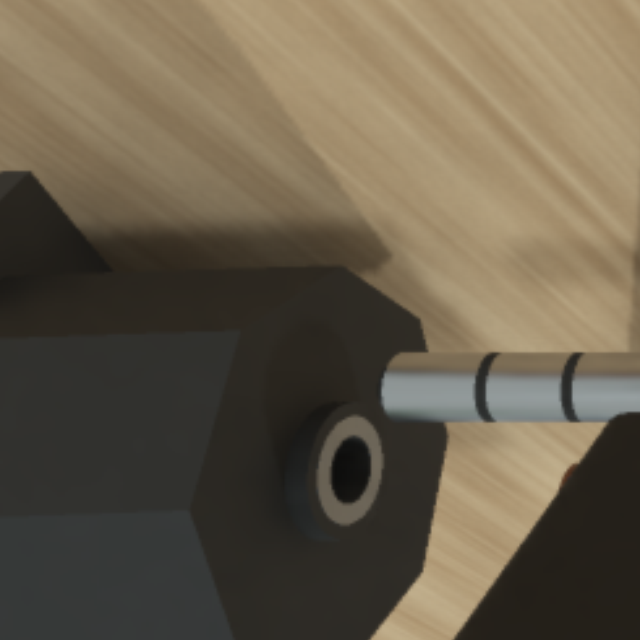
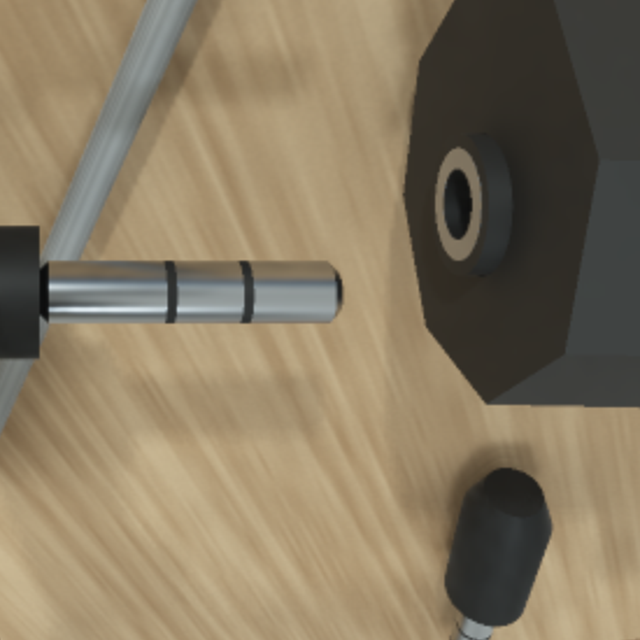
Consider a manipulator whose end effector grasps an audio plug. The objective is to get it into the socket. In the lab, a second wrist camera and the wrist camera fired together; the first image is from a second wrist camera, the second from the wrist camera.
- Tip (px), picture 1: (392, 387)
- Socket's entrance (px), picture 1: (351, 469)
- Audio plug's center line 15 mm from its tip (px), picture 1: (558, 387)
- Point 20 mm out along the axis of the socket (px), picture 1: (557, 462)
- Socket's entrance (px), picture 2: (457, 204)
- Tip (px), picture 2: (336, 291)
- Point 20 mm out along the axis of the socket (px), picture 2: (240, 201)
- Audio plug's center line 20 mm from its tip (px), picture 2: (138, 291)
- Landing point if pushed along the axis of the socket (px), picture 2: (425, 293)
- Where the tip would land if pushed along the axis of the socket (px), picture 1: (292, 390)
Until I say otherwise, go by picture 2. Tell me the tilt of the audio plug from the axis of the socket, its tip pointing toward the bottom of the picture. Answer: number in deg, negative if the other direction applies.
-1
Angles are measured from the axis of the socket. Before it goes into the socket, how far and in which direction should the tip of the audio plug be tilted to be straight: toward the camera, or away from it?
2° toward the camera
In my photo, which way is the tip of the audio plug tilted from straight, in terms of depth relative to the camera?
Away from the camera
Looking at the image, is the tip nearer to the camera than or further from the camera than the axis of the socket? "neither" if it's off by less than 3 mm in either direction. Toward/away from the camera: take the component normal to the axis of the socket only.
Further
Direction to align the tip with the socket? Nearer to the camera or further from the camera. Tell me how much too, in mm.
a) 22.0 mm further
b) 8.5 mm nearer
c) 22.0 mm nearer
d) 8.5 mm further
b
